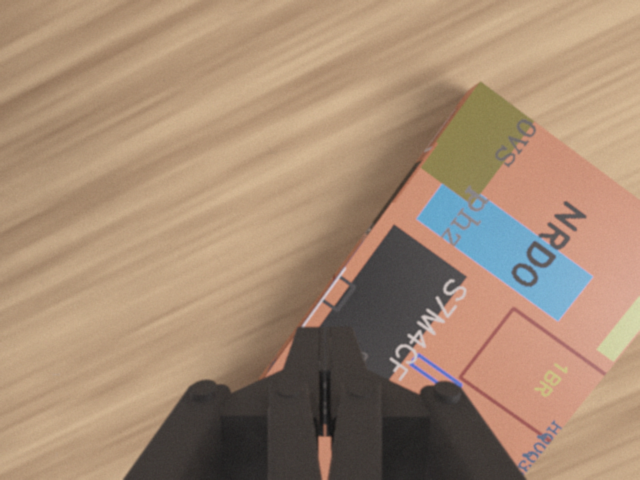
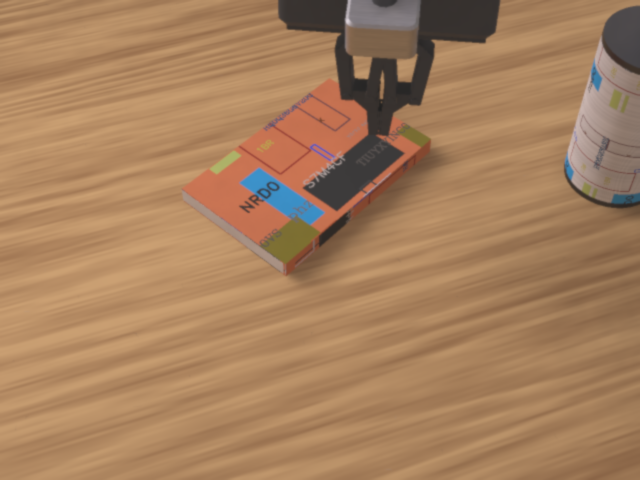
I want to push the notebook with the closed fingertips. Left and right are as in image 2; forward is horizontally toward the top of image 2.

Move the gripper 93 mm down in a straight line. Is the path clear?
No
